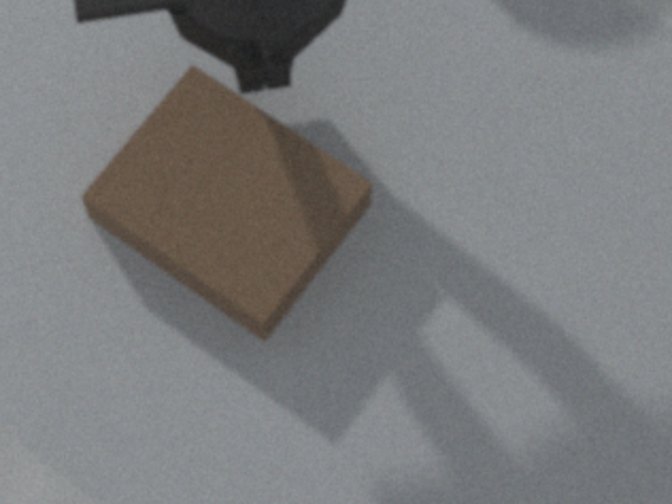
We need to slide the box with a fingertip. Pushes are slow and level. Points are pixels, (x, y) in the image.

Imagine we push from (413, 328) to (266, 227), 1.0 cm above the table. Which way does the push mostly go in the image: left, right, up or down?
left

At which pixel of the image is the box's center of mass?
(227, 200)

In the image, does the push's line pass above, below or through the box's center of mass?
Through it

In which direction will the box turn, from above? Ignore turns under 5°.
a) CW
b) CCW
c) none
c
